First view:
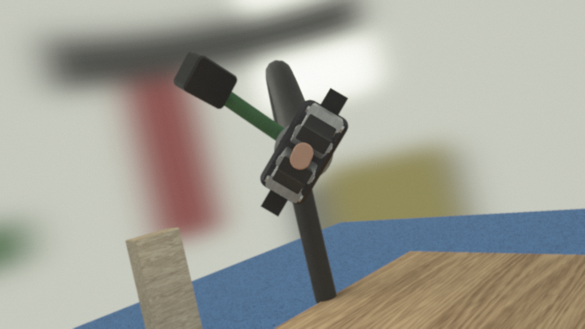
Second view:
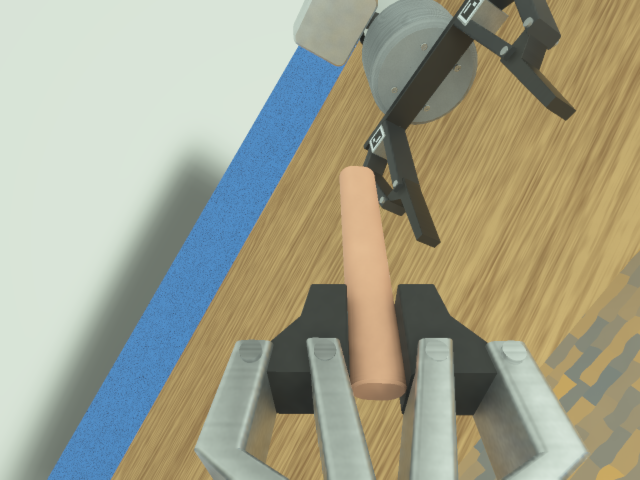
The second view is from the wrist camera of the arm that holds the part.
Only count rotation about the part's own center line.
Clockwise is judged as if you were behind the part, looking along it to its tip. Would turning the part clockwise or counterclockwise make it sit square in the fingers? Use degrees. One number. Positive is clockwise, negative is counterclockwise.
-7
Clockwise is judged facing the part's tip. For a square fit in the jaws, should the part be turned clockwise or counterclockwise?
Clockwise
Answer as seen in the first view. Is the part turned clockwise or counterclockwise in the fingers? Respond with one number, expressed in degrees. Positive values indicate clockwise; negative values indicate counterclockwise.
-7
